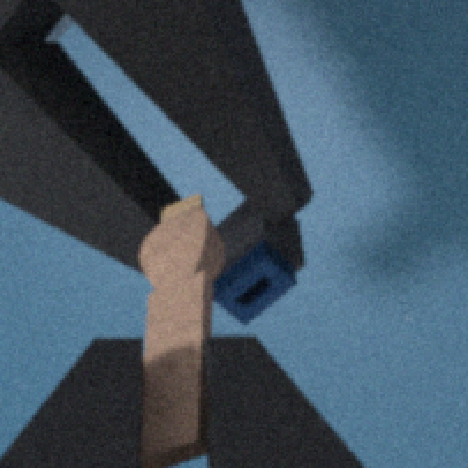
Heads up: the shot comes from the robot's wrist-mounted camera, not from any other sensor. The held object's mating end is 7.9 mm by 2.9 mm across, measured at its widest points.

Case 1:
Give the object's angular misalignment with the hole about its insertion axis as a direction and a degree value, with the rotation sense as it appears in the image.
clockwise 20 deg
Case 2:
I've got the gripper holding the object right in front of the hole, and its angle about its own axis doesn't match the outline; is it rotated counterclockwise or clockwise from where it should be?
It's rotated 20° clockwise from where it should be.
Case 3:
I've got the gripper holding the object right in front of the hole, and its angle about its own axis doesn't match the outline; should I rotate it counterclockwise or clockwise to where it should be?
Rotate it 20° counterclockwise.
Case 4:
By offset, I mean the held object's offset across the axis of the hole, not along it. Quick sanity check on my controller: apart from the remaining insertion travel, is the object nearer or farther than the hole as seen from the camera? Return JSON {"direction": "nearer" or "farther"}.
{"direction": "nearer"}
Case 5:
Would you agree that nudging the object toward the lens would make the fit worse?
Yes
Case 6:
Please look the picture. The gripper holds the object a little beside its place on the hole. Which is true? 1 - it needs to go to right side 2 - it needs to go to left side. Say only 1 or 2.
1
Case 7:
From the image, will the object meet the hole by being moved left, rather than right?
No
